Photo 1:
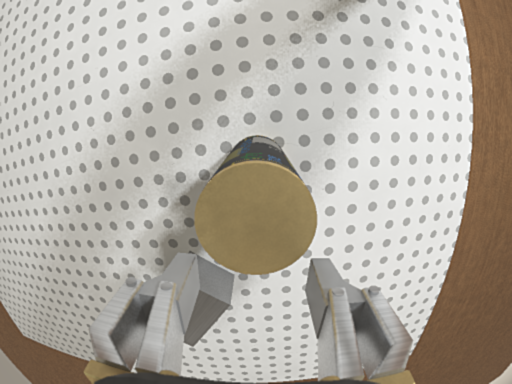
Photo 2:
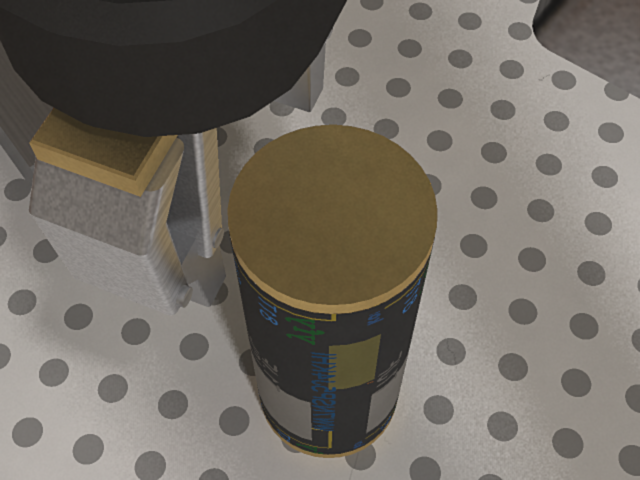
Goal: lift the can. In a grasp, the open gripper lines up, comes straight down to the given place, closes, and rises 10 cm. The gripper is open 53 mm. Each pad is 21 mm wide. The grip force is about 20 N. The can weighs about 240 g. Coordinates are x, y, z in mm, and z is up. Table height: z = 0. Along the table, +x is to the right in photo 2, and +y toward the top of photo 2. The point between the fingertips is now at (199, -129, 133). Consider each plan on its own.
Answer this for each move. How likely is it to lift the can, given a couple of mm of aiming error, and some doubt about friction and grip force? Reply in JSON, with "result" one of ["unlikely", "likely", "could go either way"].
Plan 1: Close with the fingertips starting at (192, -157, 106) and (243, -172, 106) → {"result": "could go either way"}
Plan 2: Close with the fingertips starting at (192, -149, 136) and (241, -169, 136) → {"result": "unlikely"}
